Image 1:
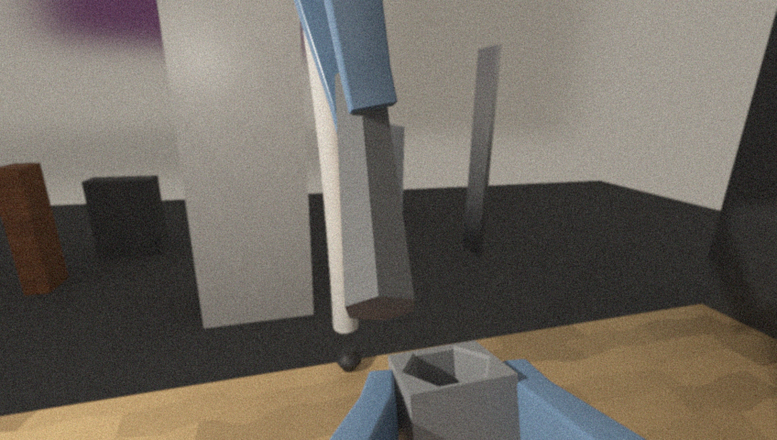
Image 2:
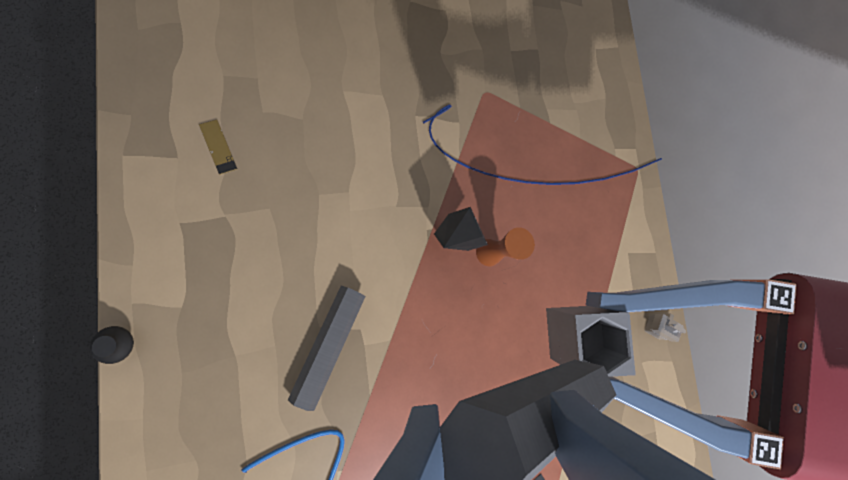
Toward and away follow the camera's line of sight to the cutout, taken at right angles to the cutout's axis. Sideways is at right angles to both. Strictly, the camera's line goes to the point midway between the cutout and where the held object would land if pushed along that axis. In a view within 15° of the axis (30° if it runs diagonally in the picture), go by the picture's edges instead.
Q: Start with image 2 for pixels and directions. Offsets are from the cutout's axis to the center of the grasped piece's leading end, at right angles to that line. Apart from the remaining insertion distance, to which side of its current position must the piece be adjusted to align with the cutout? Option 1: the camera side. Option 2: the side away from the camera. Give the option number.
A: 2

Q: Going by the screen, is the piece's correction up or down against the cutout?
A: The correction is up on the screen.

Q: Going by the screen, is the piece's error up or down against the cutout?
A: The error is down on the screen.

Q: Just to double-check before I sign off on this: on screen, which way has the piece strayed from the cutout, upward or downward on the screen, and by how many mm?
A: Downward, 24.6 mm

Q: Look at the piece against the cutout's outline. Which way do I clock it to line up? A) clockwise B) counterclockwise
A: A

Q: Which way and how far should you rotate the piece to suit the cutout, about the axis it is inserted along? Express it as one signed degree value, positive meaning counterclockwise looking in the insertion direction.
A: -19°

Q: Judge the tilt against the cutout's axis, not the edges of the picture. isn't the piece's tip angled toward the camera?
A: no

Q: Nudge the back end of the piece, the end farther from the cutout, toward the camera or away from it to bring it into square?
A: Away from it
